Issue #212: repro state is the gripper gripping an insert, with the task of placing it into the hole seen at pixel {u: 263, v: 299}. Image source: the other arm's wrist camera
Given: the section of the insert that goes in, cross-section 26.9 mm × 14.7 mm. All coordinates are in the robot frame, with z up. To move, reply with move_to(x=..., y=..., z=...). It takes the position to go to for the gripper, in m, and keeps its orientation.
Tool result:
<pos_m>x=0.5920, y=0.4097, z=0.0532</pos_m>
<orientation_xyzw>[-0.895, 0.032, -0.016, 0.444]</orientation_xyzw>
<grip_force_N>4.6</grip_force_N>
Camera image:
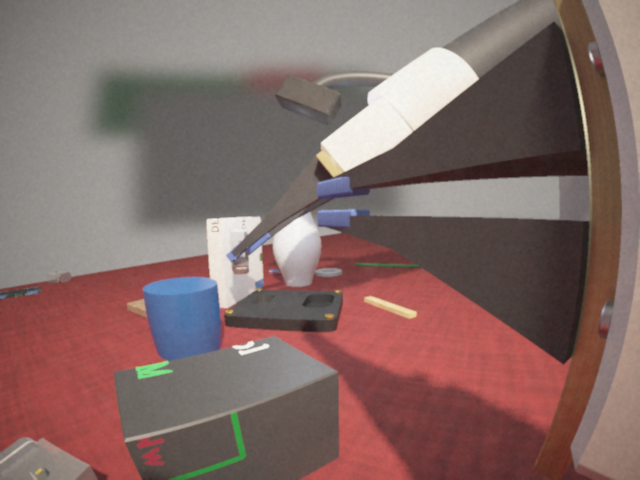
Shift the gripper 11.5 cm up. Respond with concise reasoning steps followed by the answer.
Now at x=0.5920, y=0.4097, z=0.0532
Move by x=0.0000, y=0.0000, z=0.1150
x: 0.5920 + 0.0000 = 0.5920
y: 0.4097 + 0.0000 = 0.4097
z: 0.0532 + 0.1150 = 0.1682
=> move_to(x=0.5920, y=0.4097, z=0.1682)
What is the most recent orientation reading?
[-0.895, 0.032, -0.016, 0.444]
